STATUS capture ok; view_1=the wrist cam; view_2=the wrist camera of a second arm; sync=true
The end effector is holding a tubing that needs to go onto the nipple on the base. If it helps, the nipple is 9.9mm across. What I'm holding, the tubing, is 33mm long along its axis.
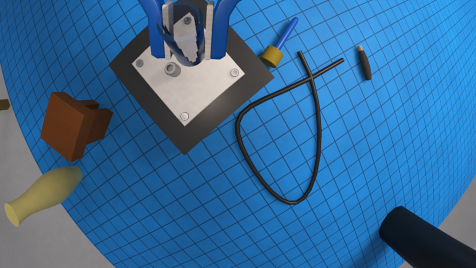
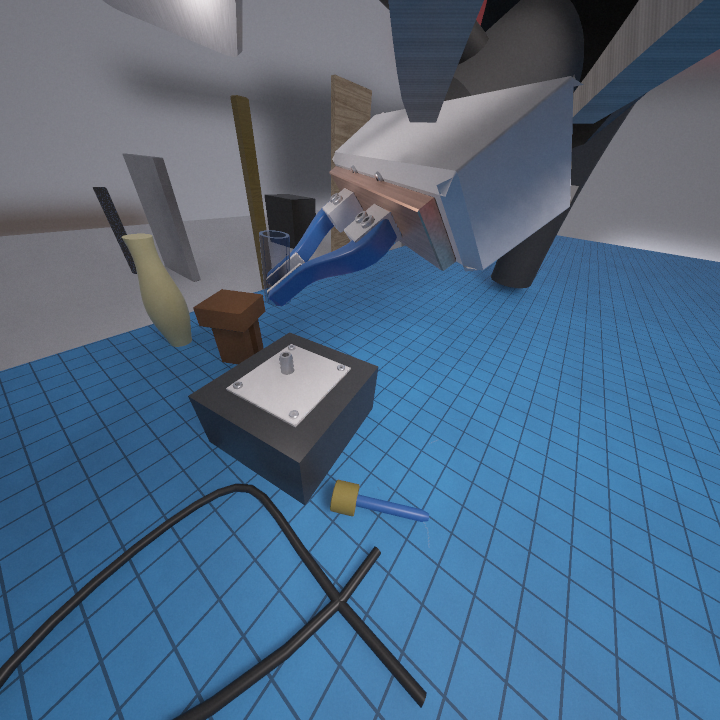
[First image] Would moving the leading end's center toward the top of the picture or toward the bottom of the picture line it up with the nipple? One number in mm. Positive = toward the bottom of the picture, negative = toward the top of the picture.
-1.5
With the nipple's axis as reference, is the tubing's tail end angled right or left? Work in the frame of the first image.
Right
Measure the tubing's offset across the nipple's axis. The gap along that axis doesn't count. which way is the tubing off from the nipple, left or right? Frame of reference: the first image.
right
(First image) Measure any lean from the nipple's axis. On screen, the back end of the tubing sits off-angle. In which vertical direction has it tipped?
Up
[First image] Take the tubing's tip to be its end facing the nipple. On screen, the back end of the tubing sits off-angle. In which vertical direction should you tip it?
Down
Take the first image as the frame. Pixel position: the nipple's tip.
[169, 67]
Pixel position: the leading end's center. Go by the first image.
[190, 52]
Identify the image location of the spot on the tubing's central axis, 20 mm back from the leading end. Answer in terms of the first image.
[184, 35]
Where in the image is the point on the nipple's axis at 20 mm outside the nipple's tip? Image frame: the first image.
[161, 63]
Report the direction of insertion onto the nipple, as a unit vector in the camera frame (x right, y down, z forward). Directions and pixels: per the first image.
[-0.08, -0.17, 0.98]
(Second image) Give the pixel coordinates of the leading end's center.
[278, 300]
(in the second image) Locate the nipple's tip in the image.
[285, 354]
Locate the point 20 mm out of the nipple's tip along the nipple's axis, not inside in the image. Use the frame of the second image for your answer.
[282, 330]
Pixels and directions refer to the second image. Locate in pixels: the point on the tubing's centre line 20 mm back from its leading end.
[276, 262]
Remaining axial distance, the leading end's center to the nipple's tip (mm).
51.6 mm
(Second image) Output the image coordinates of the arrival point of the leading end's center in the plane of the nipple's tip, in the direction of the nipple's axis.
[288, 374]
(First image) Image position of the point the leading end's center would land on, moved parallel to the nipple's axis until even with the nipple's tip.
[201, 68]
